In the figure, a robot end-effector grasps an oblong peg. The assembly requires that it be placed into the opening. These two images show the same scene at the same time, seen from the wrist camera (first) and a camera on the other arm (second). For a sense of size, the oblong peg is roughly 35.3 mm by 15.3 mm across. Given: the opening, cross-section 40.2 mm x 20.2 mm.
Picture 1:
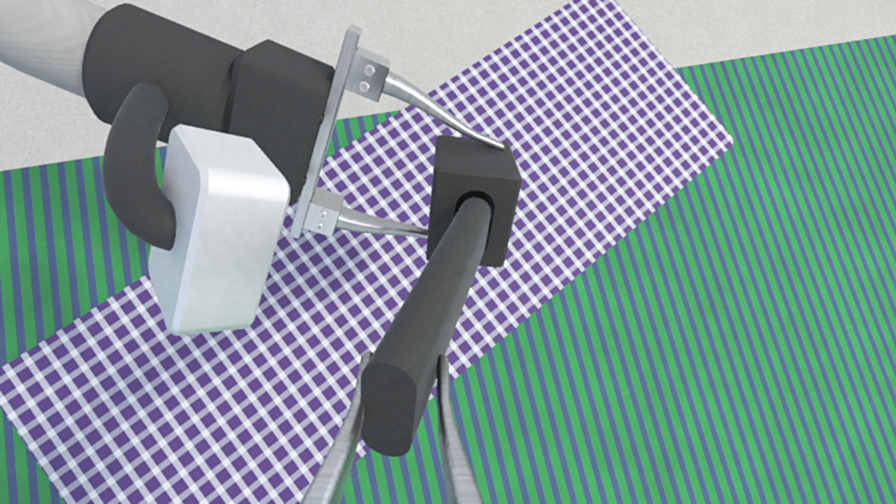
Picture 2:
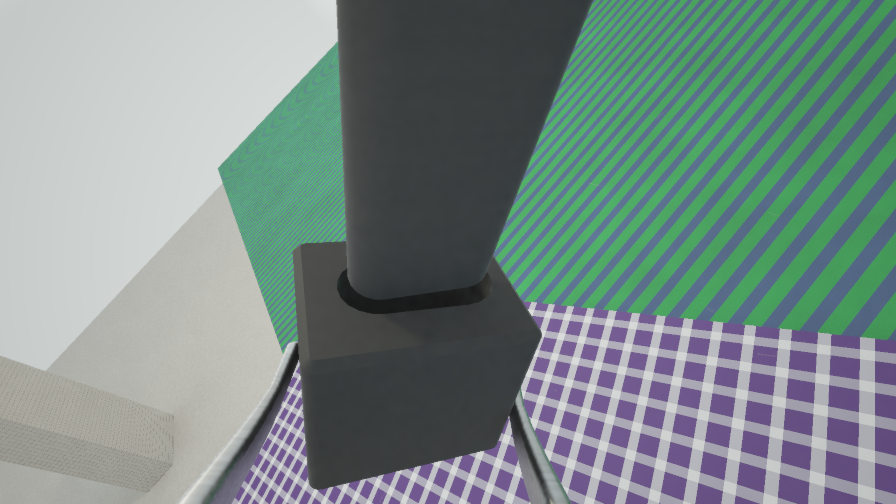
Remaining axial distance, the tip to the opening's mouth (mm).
5 mm
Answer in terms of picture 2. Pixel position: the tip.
(419, 267)
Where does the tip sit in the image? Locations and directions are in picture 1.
(472, 229)
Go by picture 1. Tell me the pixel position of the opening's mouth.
(472, 225)
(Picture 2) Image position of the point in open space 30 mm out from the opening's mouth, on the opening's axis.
(433, 175)
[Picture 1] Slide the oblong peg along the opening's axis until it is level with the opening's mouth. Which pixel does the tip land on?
(472, 225)
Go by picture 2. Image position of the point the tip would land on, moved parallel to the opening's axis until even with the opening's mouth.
(417, 281)
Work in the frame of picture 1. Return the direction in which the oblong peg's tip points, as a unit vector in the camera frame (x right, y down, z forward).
[0.24, -0.45, 0.86]
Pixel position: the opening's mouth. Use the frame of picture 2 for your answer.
(417, 281)
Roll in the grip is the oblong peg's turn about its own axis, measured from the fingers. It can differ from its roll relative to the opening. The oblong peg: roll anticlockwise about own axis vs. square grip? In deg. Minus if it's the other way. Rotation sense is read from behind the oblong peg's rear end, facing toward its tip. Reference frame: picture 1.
-1
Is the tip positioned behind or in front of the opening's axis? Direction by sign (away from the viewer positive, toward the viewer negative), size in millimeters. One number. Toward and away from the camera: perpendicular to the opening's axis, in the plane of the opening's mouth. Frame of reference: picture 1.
0
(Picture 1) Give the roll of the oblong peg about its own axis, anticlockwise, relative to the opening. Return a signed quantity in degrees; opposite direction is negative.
0
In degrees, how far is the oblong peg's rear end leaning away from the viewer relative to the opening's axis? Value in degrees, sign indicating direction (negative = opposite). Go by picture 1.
-7
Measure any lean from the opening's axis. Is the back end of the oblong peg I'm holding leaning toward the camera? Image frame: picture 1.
Yes.
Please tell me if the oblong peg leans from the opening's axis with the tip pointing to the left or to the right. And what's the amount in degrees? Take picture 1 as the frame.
13 degrees right
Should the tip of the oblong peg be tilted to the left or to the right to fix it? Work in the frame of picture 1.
The tip should be tilted to the left.
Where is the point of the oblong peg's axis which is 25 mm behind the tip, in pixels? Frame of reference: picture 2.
(432, 195)
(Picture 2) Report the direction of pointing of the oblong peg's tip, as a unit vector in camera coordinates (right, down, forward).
[-0.16, 0.61, 0.78]
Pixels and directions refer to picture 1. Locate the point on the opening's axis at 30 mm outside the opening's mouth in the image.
(475, 257)
